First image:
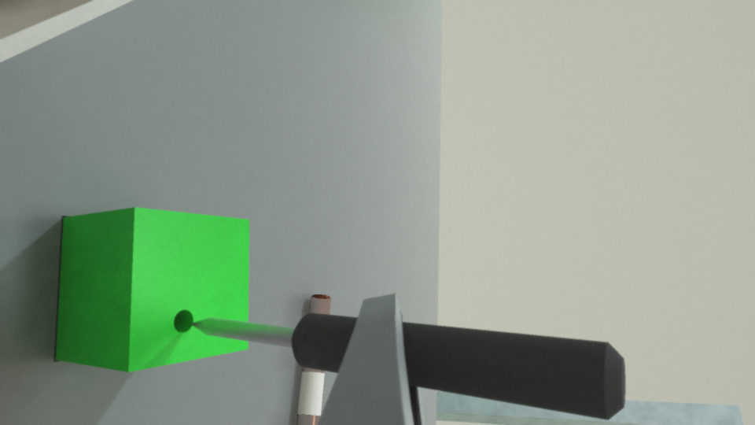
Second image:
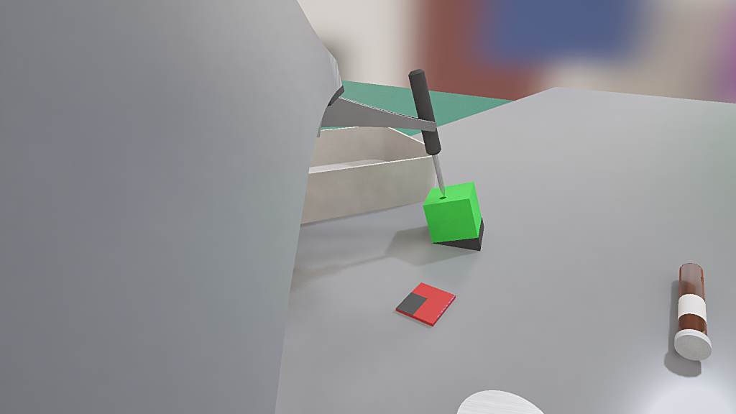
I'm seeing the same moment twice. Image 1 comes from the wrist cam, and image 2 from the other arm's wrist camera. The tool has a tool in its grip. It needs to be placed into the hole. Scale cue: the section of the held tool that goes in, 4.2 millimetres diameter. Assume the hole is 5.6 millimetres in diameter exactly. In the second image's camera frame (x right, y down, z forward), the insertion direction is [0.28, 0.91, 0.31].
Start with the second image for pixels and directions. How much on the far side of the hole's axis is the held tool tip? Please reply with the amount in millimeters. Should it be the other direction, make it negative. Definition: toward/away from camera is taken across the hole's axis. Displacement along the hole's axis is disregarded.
-1
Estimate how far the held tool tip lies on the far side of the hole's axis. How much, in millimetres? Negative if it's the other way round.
-1
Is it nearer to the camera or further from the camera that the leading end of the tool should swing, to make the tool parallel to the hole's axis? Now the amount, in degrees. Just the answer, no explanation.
3° nearer
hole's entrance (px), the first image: (183, 321)
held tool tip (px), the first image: (192, 324)
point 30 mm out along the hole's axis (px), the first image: (275, 327)
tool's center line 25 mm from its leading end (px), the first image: (268, 334)
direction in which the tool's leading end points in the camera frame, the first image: [-0.85, 0.03, 0.52]
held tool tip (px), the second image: (444, 196)
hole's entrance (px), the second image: (442, 198)
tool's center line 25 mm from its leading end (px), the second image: (437, 165)
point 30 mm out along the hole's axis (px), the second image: (433, 160)
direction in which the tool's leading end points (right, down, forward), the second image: [0.27, 0.89, 0.36]
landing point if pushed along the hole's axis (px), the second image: (444, 198)
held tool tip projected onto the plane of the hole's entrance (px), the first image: (189, 323)
